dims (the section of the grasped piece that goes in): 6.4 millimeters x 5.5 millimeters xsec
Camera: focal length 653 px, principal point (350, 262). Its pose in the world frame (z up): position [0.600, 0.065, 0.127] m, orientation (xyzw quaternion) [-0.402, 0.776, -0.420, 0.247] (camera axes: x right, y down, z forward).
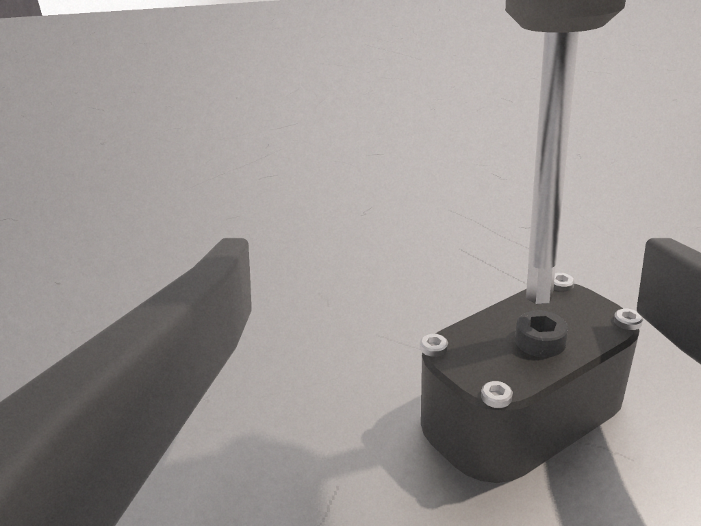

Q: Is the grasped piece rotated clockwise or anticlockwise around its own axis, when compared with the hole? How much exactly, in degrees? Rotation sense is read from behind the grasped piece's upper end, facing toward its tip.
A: 3° clockwise
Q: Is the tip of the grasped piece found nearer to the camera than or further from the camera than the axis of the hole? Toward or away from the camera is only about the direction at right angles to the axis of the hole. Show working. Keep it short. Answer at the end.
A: Tip at (539, 298), hole at (542, 323)
Gap along the axis ≈ 6.4 mm
Pushed straight in, it lands at (536, 320)
Its miss has a component of 2.9 px further from the camera
Scale that way ≈ 2.45 px/mm
Offset = 2.9 / 2.45 = 1.2 mm
Final answer: further
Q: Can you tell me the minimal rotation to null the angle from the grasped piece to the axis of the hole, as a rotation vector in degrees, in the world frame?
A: [0, -3, 0]
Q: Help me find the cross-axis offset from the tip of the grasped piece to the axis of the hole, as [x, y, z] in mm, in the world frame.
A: [-1.9, 0.0, 0.0]
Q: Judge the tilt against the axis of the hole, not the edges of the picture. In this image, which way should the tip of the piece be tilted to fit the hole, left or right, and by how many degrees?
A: Left, 2 degrees
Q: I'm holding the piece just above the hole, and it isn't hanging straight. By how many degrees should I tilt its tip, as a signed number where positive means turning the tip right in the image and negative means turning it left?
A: -2°
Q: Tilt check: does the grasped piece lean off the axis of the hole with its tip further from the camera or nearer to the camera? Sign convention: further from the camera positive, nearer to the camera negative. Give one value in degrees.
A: -1
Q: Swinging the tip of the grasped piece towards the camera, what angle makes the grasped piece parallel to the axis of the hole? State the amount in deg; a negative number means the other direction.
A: -1
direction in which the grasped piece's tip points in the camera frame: [0.07, 0.87, 0.50]
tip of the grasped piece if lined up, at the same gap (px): (545, 302)
